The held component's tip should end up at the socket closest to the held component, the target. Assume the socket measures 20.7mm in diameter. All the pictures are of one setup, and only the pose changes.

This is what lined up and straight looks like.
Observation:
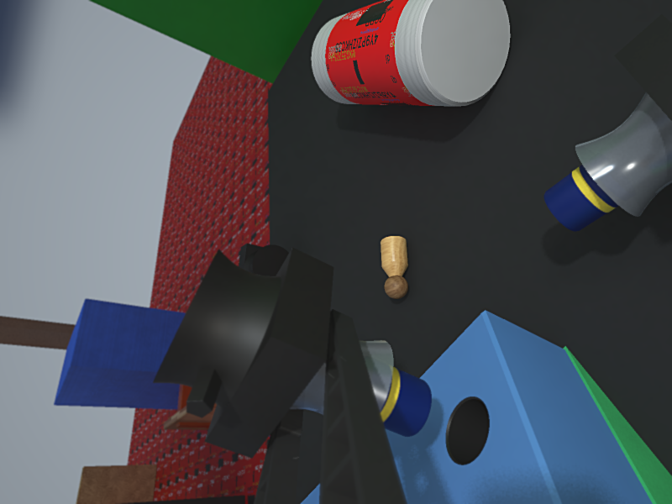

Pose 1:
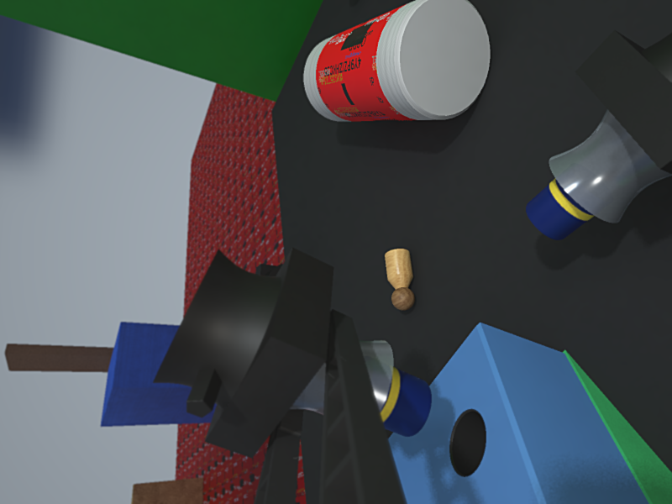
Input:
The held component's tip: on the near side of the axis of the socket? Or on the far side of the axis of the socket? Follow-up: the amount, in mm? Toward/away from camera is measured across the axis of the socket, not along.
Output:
Near side, 8.1 mm
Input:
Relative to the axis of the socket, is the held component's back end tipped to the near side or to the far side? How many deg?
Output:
Near side, 5 deg
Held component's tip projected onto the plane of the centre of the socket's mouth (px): (483, 430)
